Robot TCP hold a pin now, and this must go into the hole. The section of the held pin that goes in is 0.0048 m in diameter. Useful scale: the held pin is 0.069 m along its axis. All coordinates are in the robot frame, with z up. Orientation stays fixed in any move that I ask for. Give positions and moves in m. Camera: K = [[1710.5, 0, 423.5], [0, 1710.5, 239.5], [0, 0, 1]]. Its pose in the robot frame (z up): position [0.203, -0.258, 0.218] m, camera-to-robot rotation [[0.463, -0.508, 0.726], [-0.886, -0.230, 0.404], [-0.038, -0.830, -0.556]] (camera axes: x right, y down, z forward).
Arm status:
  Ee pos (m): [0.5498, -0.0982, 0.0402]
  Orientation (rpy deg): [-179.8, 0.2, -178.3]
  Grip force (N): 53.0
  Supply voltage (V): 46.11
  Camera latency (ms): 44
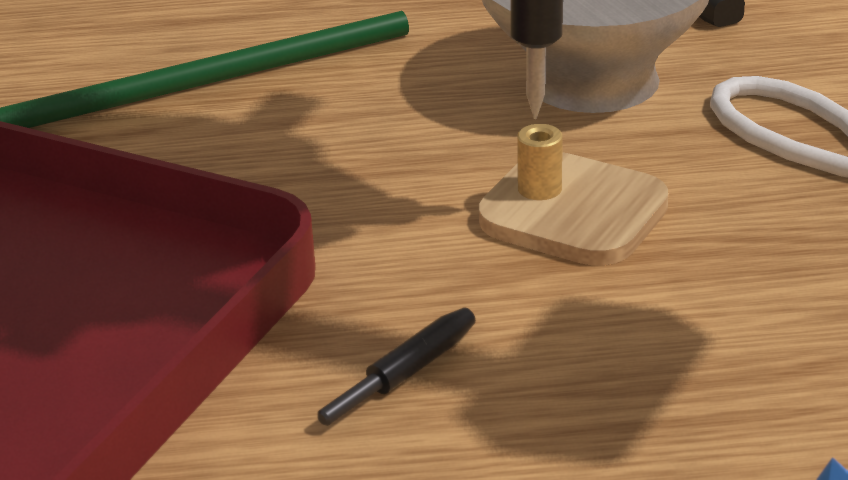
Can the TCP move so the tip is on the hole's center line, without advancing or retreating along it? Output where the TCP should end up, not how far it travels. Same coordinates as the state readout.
[0.5528, -0.0981, 0.0402]
